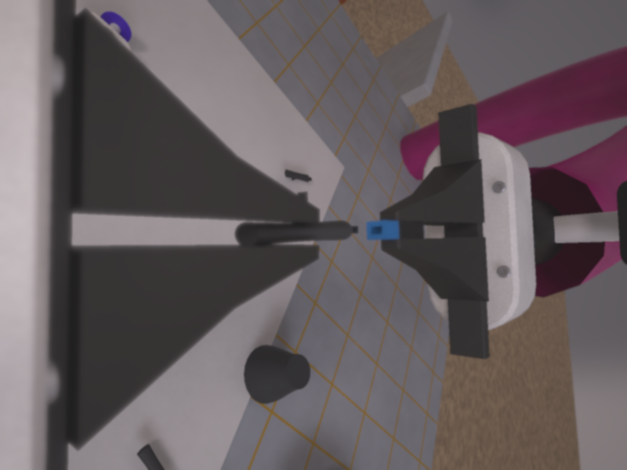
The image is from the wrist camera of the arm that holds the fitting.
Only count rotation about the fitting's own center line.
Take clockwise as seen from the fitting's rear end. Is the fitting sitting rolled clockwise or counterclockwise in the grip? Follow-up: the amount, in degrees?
counterclockwise, 1°
